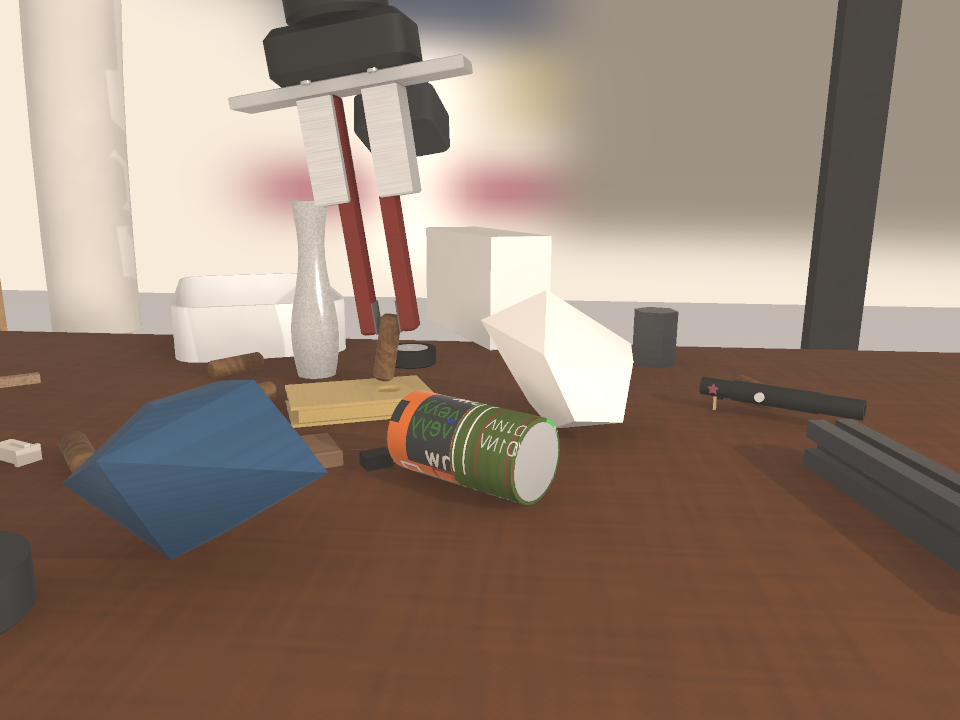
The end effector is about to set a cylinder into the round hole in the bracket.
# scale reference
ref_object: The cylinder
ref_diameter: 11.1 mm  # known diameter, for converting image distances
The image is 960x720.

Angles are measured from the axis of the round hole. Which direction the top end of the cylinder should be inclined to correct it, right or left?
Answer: It should be inclined to the left.
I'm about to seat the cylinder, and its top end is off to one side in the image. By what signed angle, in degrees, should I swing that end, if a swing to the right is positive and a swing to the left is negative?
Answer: -9°
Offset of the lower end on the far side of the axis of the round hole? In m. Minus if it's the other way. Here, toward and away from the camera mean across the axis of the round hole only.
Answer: +0.0069
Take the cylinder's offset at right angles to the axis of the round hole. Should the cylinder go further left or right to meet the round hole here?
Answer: right
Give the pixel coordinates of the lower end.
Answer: [383, 379]
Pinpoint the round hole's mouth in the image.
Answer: [388, 388]
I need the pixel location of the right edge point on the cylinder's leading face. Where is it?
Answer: [390, 379]
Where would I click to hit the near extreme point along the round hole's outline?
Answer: [388, 391]
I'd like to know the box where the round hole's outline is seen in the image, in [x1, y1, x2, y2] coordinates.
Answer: [377, 385, 399, 391]
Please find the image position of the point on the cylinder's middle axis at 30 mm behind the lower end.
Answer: [390, 325]
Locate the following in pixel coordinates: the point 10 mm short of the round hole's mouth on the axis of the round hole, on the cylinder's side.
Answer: [388, 370]
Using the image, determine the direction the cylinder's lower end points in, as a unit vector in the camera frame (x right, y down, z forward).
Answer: [-0.16, 0.96, 0.24]
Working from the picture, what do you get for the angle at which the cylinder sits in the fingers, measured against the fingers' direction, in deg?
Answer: 17°
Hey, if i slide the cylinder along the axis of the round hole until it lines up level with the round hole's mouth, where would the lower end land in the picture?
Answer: [383, 385]
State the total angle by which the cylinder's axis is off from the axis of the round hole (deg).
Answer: 9°
